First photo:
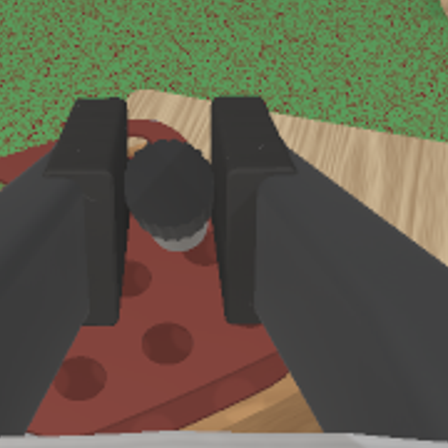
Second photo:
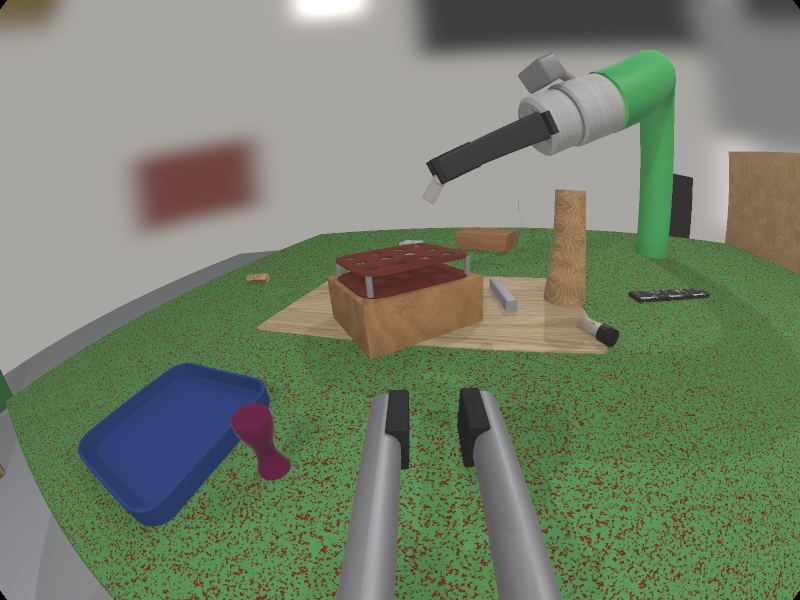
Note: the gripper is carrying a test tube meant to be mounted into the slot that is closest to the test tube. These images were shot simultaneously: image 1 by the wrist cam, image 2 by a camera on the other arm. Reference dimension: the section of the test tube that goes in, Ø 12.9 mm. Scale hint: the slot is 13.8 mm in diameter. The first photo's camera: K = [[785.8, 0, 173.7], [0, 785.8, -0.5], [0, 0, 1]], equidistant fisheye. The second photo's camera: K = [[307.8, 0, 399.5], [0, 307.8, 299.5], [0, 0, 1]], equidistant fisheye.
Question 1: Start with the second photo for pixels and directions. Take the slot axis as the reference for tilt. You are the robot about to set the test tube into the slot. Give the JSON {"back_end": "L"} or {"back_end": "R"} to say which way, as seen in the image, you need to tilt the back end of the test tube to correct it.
{"back_end": "L"}

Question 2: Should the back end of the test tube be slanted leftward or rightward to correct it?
It should be slanted leftward.

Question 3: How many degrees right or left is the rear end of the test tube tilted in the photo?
32° right.

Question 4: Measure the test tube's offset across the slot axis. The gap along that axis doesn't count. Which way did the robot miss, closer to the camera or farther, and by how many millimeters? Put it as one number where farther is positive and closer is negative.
+3.0 mm

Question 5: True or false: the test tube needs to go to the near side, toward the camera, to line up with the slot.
True
